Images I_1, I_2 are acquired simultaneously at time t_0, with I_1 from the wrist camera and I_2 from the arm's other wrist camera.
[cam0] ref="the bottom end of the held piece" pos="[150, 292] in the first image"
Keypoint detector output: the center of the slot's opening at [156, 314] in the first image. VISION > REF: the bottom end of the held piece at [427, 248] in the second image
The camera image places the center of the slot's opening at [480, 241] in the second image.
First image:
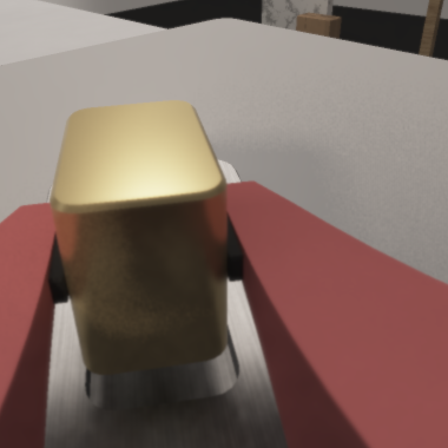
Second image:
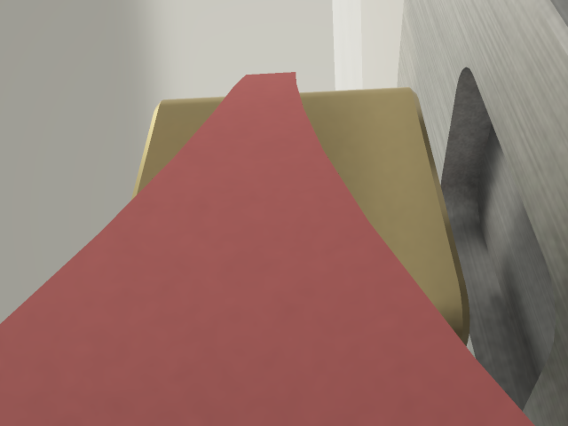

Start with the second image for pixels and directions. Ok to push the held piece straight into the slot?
Yes. It's lined up and straight, so slide it straight in.
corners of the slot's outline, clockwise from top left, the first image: [91, 259], [205, 246], [246, 391], [83, 415]
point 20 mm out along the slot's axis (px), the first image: [149, 240]
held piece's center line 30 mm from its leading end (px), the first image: [137, 167]
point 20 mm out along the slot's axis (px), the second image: [322, 248]
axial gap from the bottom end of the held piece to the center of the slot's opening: 6.6 mm
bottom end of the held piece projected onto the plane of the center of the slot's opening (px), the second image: [479, 245]
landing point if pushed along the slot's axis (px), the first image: [152, 314]
